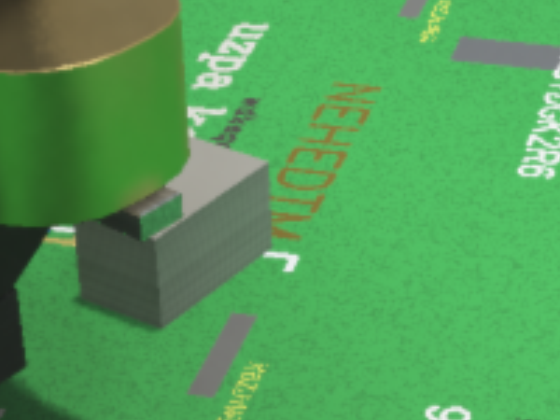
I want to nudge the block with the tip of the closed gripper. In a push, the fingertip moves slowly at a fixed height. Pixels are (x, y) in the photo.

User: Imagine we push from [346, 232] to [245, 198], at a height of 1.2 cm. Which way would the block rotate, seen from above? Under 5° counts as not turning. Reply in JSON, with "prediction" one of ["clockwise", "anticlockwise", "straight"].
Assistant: {"prediction": "anticlockwise"}

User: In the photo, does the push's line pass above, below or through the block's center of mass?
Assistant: Above it

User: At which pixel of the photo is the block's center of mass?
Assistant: [175, 229]

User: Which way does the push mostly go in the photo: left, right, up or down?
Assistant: left
